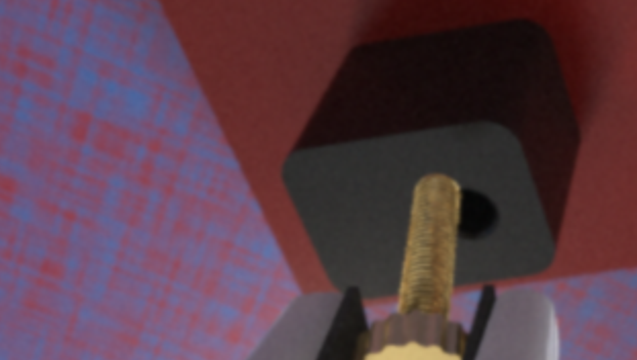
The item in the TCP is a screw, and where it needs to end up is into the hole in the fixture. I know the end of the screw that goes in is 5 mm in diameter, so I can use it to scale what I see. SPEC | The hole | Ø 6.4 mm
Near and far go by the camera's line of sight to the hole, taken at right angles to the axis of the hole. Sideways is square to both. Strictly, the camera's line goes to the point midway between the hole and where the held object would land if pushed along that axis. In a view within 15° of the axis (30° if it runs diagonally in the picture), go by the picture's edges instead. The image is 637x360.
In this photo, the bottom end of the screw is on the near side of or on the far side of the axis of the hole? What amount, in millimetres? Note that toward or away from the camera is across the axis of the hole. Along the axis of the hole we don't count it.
near side, 7.4 mm

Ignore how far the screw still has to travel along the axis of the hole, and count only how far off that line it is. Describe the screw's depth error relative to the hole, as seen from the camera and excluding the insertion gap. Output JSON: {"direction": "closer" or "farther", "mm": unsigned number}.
{"direction": "closer", "mm": 7.4}

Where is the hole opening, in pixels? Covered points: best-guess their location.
[468, 214]

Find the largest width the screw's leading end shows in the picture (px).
45 px

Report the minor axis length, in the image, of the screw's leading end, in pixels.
36 px

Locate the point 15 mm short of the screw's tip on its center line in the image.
[429, 267]

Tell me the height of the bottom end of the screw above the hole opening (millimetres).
8.5 mm

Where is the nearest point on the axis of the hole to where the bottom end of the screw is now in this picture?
[454, 253]

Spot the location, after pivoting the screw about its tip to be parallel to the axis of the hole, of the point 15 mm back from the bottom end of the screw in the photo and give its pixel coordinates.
[408, 268]
